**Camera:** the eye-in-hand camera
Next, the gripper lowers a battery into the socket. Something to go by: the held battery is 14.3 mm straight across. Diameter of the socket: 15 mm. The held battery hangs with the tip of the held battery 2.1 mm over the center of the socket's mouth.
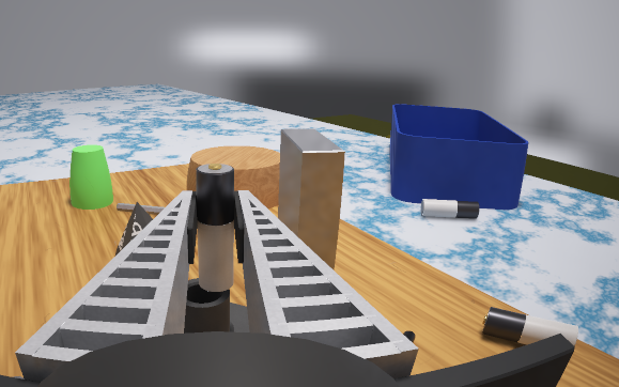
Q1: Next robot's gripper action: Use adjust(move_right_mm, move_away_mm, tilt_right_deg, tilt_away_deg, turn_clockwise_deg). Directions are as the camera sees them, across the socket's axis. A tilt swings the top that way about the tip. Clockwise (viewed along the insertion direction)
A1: adjust(-5.7, -3.1, 0, 0, 0)
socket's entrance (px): [202, 291]
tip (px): [216, 283]
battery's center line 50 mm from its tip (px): [215, 168]
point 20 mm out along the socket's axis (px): [201, 249]
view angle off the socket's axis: 57 degrees
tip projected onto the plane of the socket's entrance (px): [216, 287]
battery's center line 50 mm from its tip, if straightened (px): [215, 168]
